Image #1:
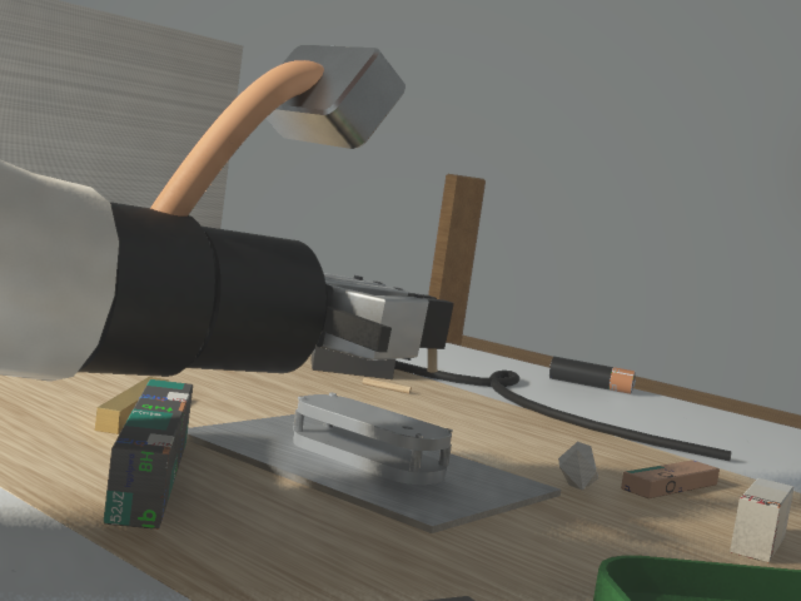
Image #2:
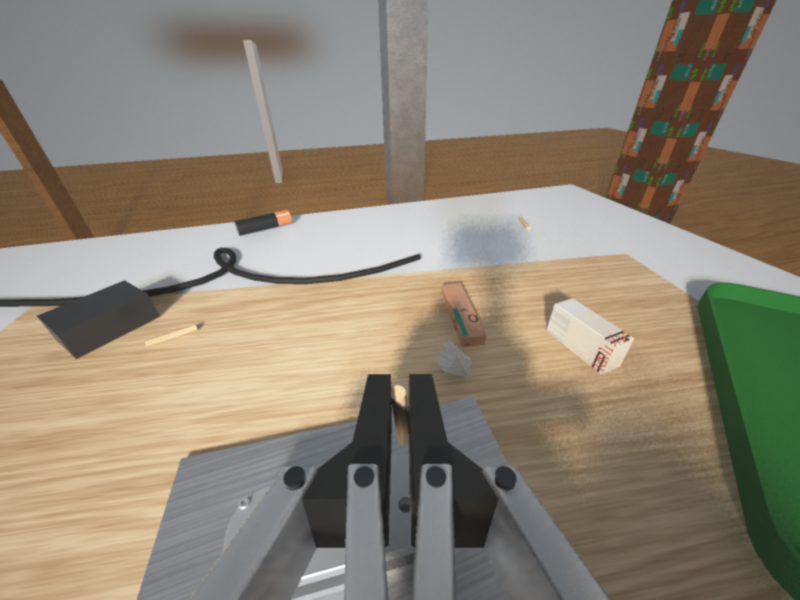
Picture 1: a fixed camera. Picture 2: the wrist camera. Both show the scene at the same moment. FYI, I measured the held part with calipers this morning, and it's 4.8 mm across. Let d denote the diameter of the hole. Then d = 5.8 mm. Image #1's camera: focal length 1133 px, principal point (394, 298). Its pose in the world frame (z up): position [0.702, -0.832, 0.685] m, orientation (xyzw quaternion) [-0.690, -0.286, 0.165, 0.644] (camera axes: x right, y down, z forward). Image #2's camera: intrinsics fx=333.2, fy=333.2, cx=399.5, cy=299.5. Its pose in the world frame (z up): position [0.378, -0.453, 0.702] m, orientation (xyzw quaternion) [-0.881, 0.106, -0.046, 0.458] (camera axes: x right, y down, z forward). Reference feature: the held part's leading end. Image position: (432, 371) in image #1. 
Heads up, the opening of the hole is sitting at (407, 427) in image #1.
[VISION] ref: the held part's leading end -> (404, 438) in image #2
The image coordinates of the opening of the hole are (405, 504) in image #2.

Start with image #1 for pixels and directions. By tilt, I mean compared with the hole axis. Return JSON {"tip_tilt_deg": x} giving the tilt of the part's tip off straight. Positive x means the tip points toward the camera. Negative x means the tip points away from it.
{"tip_tilt_deg": -5}
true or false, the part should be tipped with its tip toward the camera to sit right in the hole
true
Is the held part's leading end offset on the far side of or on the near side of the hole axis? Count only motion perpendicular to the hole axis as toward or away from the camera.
far side
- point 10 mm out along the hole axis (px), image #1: (410, 407)
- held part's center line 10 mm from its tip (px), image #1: (432, 351)
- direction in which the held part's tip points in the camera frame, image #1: [0.03, 0.98, 0.19]
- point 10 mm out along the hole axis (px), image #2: (405, 492)
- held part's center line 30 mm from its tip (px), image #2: (398, 398)
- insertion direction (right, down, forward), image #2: [0.02, 0.82, 0.58]
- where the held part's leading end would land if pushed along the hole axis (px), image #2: (404, 476)
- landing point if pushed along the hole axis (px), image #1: (424, 426)
